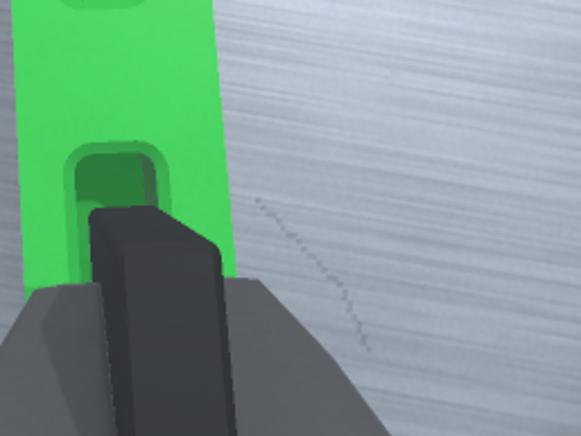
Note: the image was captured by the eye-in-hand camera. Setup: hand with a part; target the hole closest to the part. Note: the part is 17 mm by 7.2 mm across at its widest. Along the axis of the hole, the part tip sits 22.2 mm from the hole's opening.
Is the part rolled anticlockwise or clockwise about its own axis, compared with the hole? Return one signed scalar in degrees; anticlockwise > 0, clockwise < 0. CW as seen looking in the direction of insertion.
0
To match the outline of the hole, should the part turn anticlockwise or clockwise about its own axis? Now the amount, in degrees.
0°
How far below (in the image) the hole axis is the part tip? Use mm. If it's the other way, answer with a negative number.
3.1
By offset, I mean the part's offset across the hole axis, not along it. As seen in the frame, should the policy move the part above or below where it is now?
Above
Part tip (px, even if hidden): (129, 296)
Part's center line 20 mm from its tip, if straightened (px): (153, 336)
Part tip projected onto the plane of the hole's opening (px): (112, 266)
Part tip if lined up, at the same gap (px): (139, 262)
